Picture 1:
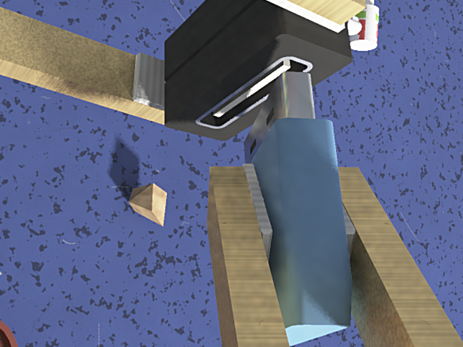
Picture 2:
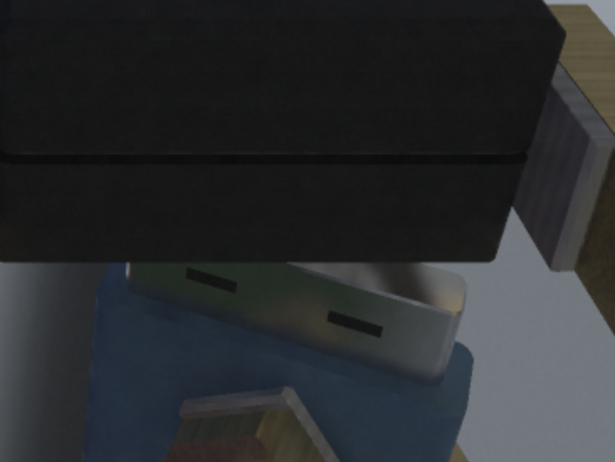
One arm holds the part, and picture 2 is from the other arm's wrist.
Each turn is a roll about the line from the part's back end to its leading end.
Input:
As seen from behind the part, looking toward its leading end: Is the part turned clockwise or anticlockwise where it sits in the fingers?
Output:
clockwise
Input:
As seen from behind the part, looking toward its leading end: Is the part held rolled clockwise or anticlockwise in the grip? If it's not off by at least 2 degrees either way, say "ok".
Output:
clockwise
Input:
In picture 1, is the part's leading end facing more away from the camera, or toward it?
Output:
away
